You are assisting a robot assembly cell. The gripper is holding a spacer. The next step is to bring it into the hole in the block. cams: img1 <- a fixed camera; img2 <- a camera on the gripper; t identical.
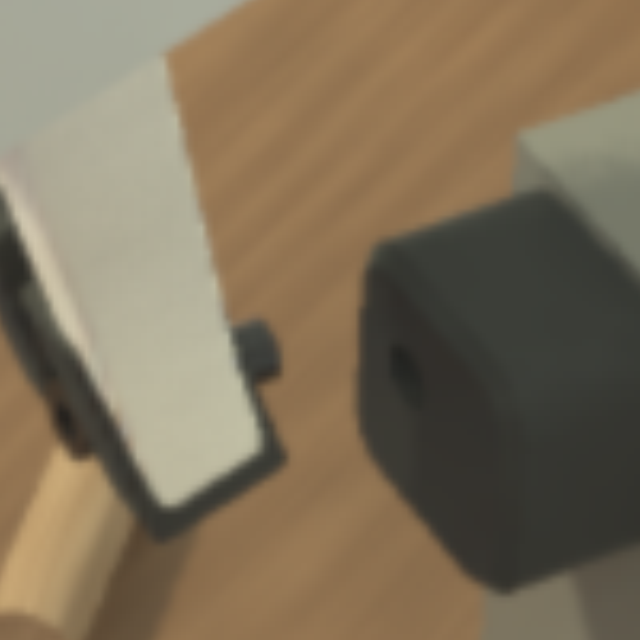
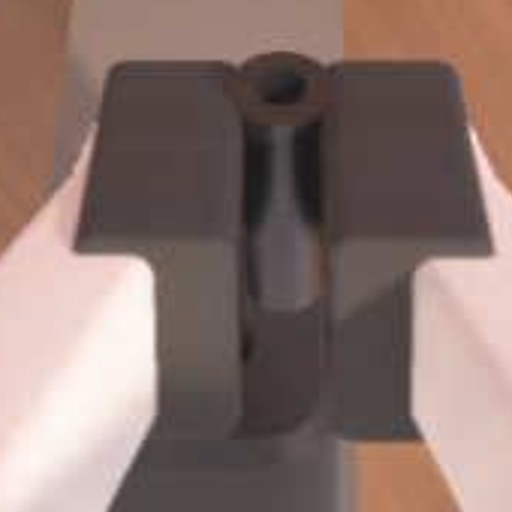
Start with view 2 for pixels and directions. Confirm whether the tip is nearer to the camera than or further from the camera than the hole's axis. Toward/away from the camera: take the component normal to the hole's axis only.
Nearer

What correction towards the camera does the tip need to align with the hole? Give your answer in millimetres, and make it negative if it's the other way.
-4.3
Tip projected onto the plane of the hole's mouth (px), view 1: (377, 309)
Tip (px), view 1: (266, 348)
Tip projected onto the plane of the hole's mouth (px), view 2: (284, 379)
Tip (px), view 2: (283, 283)
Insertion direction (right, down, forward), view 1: [0.91, -0.27, 0.31]
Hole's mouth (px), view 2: (217, 341)

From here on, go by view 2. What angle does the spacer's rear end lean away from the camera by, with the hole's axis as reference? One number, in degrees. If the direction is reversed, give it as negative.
1
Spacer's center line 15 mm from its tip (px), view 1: (131, 397)
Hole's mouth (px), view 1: (406, 377)
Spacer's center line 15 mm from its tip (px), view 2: (281, 154)
